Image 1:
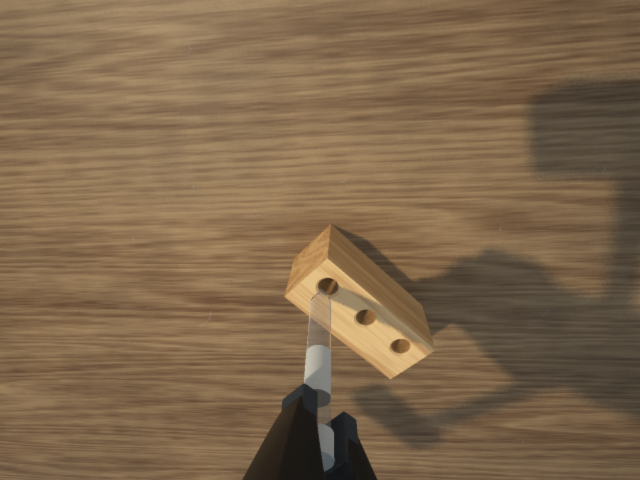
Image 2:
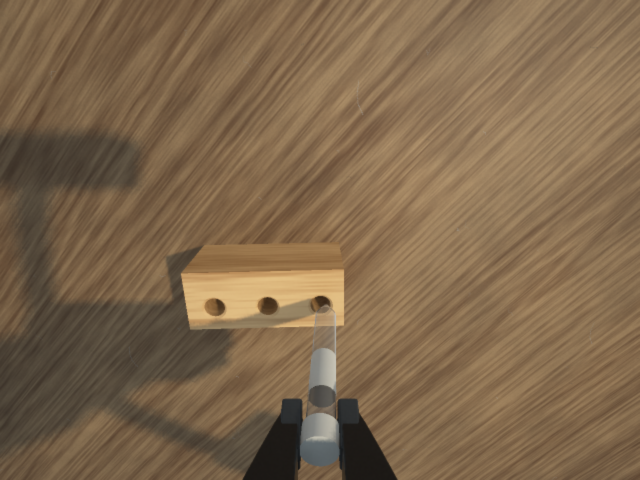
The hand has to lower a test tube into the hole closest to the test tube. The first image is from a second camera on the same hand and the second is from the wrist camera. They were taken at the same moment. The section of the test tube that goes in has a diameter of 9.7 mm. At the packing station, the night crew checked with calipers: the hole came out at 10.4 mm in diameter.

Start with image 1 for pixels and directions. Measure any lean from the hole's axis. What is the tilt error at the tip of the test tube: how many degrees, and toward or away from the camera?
2° toward the camera

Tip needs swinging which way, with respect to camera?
Away from the camera.

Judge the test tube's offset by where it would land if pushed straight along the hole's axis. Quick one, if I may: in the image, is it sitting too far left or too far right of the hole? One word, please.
left

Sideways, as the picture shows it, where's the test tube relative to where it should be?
Too far left

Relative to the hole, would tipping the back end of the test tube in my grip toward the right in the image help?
No

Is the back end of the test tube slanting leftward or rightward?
It slants rightward.
